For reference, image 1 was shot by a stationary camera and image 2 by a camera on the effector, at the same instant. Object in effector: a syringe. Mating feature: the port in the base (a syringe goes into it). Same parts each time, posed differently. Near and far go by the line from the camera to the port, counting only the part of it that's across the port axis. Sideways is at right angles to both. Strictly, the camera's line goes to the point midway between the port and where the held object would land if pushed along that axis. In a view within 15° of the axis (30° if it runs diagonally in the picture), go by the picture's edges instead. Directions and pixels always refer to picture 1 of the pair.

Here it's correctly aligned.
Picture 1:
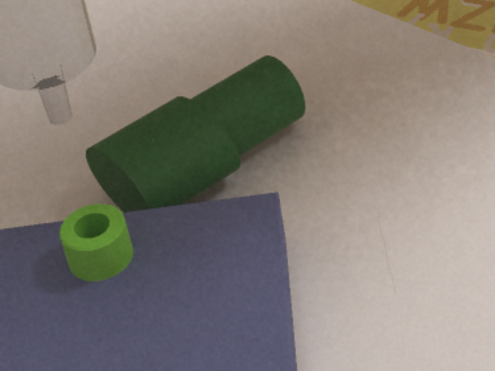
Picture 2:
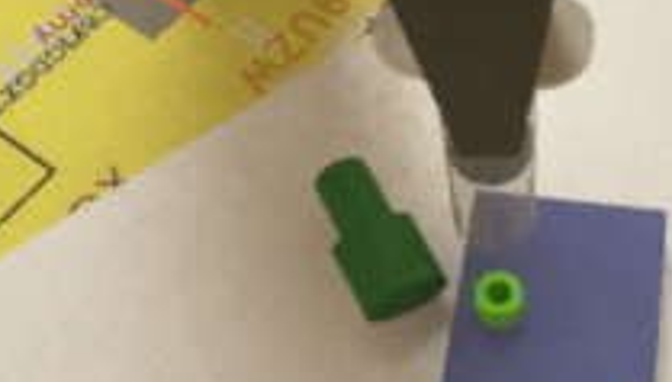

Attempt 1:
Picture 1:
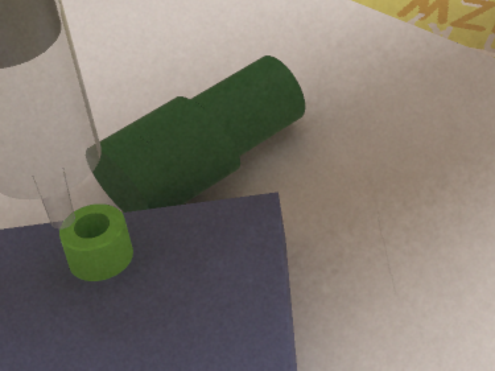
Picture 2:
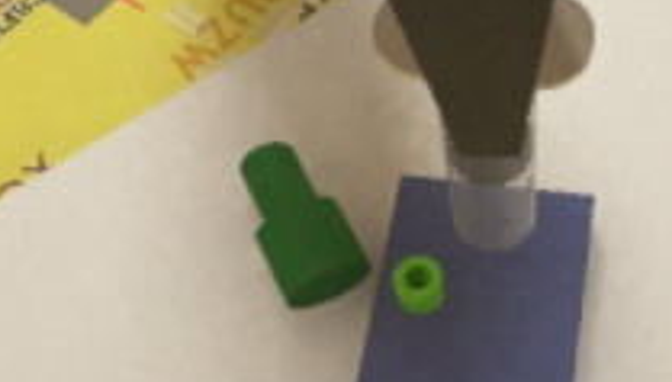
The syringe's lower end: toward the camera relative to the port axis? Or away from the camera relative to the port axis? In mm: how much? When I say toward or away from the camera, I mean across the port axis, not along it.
toward, 21.5 mm
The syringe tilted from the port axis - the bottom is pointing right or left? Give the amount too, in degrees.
0°
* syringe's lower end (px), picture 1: (62, 220)

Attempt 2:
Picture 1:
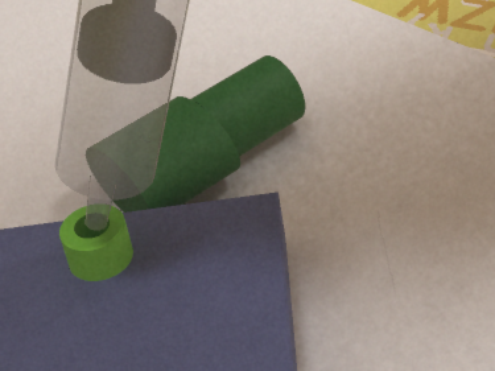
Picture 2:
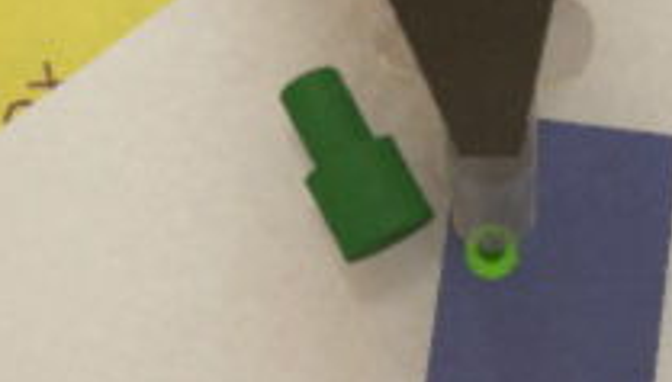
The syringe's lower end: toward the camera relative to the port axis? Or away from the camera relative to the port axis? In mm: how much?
toward, 1.2 mm
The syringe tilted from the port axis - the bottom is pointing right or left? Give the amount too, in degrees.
left, 18°
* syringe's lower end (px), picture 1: (95, 223)
